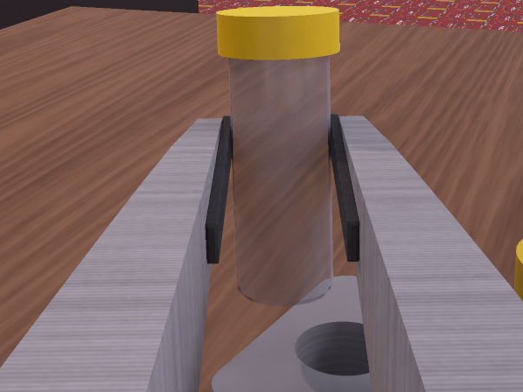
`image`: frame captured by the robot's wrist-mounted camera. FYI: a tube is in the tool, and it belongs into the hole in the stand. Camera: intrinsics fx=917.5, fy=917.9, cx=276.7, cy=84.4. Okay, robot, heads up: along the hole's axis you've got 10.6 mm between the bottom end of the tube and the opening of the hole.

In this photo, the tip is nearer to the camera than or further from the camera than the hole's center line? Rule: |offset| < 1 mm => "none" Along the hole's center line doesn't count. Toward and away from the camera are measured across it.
none
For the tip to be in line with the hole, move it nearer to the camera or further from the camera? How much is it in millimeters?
0.2 mm nearer
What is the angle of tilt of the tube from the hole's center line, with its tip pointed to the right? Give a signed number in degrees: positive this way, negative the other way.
1
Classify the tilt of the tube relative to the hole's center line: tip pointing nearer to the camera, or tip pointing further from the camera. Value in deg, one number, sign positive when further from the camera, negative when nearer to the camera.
-6
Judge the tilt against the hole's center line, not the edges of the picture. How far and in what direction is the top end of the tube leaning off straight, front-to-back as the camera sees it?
6° away from the camera
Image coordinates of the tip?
[284, 288]
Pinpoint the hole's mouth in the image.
[344, 347]
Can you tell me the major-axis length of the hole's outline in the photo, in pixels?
100
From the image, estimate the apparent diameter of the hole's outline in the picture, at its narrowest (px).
54
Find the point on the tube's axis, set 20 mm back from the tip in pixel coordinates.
[281, 169]
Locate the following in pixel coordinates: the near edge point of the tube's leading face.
[283, 306]
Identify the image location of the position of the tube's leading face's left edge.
[241, 289]
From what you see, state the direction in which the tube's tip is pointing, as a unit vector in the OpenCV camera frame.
[0.03, 0.99, 0.16]
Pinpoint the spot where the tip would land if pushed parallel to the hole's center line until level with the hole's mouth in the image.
[285, 346]
